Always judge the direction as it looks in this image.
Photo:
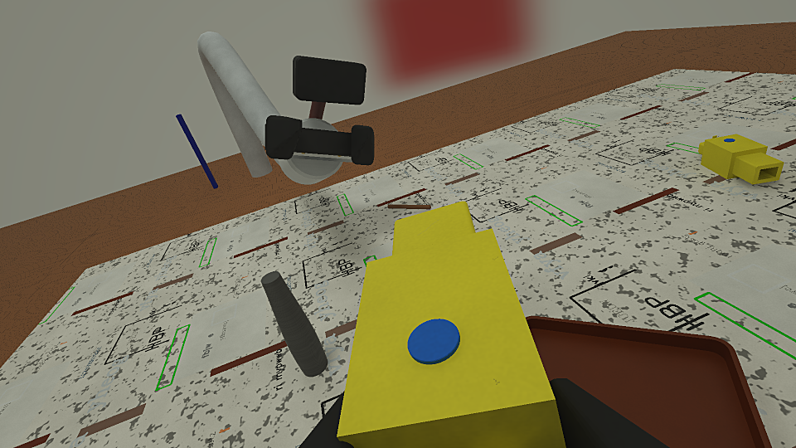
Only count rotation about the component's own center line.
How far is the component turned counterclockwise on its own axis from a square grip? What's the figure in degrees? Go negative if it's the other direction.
17
